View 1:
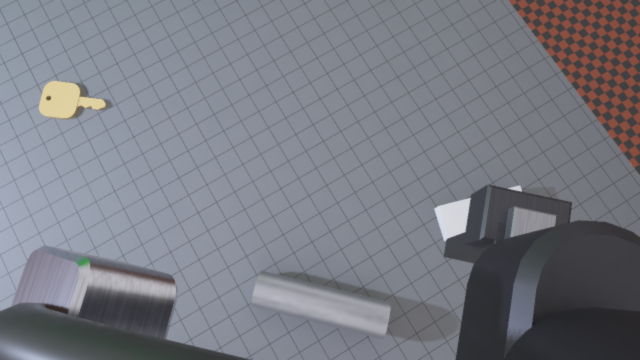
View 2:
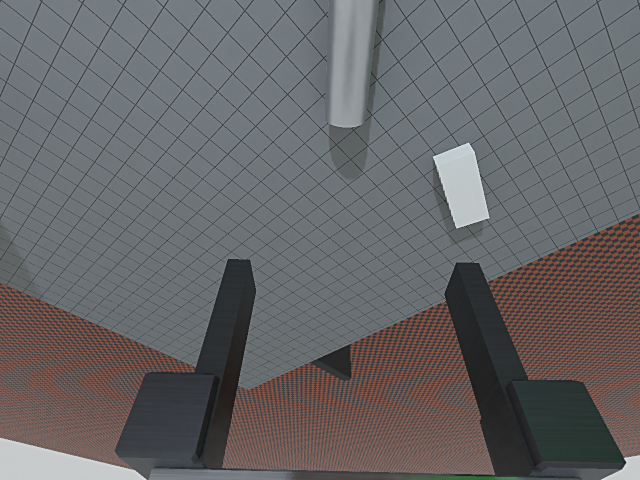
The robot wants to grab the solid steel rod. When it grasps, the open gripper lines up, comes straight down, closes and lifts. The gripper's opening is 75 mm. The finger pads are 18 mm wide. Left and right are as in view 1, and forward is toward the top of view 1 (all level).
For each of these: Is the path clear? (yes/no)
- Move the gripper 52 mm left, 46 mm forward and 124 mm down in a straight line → no
